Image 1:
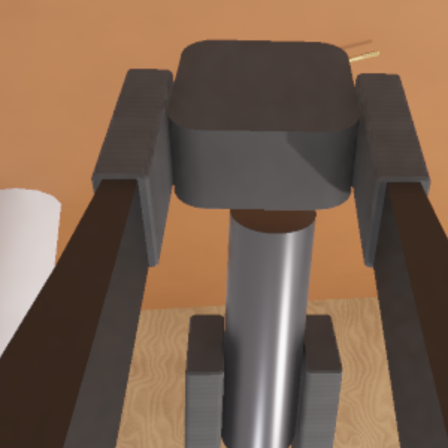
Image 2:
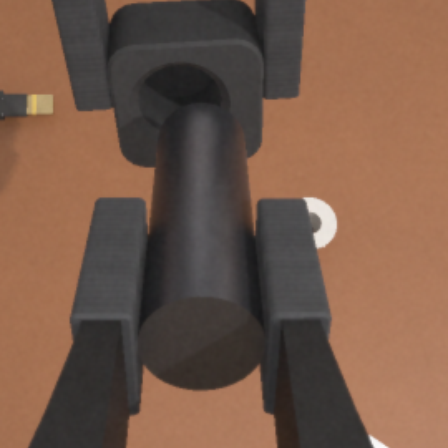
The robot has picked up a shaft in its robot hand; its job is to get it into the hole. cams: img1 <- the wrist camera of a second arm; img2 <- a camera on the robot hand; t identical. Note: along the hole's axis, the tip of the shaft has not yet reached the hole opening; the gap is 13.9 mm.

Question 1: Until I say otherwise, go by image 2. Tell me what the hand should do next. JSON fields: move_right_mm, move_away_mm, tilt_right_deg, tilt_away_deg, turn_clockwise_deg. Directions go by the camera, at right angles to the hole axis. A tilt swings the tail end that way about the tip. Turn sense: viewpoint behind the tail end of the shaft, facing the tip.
{"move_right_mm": -4.2, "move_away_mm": -0.1, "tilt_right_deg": 2, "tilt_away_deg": 11, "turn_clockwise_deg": 0}

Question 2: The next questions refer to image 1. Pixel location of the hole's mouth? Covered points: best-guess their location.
(254, 160)

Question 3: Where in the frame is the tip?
(273, 210)

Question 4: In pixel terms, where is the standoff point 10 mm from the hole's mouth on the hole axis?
(254, 197)

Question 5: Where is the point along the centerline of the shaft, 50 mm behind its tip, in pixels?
(260, 385)

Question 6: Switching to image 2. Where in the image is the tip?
(201, 143)

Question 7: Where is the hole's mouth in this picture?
(180, 106)

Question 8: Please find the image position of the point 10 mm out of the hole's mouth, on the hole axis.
(181, 133)

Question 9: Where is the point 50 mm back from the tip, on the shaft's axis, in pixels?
(201, 285)

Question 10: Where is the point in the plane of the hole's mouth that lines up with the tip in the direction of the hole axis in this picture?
(198, 105)

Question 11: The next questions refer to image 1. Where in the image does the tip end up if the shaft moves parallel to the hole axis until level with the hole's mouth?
(274, 160)
